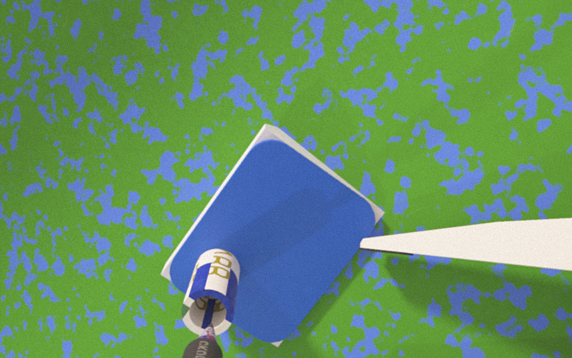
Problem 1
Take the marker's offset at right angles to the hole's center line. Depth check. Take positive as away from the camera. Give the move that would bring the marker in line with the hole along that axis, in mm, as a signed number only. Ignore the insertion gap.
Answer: -4.4

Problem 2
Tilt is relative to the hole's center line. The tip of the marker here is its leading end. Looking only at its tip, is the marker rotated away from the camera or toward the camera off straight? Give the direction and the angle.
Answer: Away from the camera, 9°

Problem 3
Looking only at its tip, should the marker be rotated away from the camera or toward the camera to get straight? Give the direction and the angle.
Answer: Toward the camera, 9°

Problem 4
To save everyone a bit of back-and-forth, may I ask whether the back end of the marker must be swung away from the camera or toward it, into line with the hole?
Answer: Away

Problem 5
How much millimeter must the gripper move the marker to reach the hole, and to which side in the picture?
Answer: 2.4 mm to the left

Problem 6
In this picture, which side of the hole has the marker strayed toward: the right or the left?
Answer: It has strayed toward the right.

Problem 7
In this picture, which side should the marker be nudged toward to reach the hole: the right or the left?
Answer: It should be nudged toward the left.
